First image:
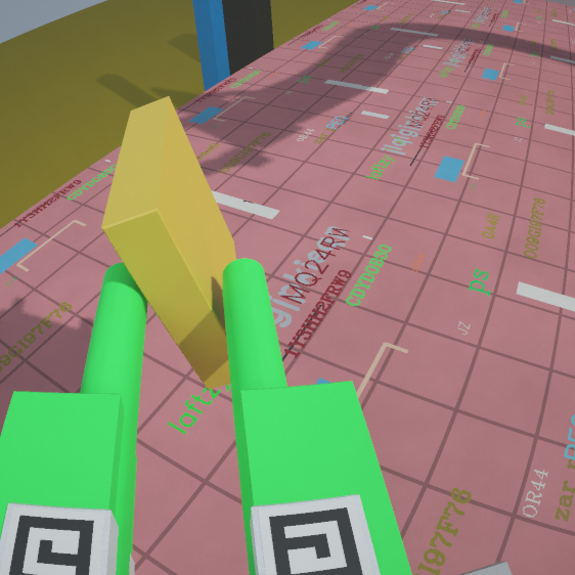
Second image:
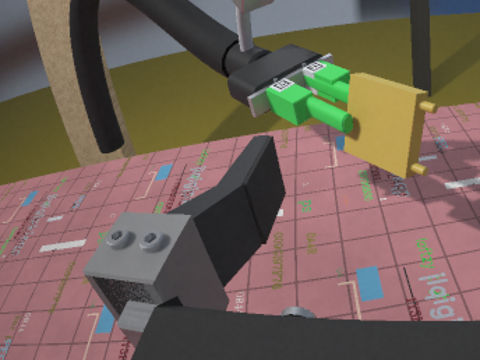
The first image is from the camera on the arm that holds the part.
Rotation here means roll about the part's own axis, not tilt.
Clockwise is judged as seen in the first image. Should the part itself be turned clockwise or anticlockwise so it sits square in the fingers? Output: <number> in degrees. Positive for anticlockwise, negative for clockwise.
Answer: -19.7
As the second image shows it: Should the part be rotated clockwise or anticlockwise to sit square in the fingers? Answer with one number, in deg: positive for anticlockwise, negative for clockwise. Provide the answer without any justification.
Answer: +19.7
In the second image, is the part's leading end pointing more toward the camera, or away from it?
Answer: toward
